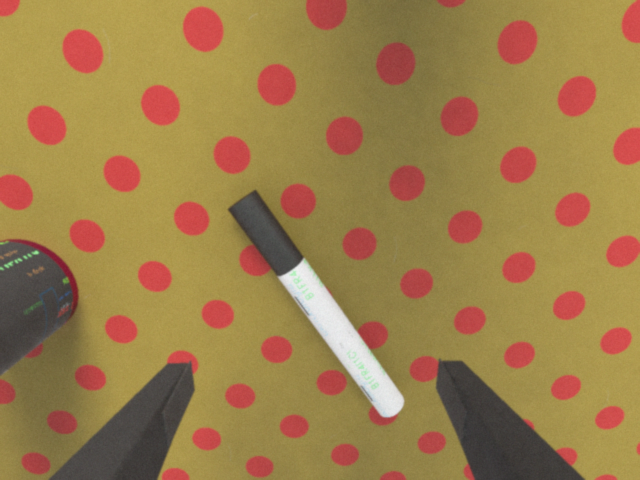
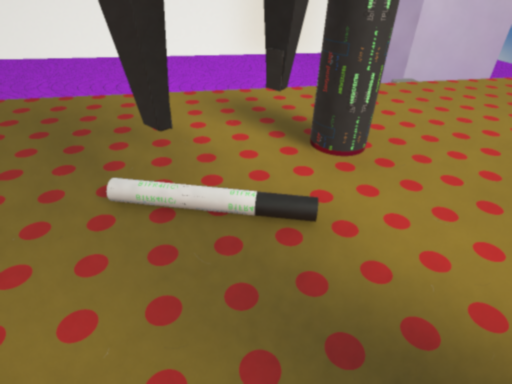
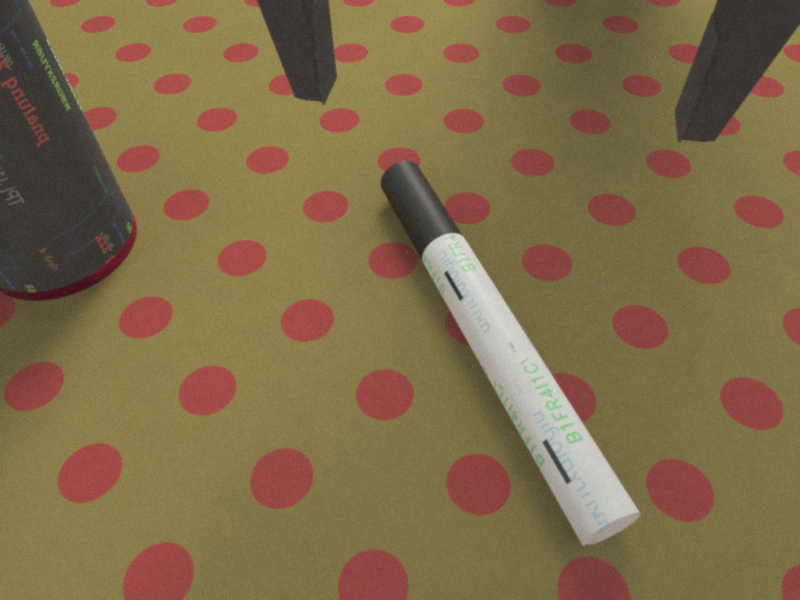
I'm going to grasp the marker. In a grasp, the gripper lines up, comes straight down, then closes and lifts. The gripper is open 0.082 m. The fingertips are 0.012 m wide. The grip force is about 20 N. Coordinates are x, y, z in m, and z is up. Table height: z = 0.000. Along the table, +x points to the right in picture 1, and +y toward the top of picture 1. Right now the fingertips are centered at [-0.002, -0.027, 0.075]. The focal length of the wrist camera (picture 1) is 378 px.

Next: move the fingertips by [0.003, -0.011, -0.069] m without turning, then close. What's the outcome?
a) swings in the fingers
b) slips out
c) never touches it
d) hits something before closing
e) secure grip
e
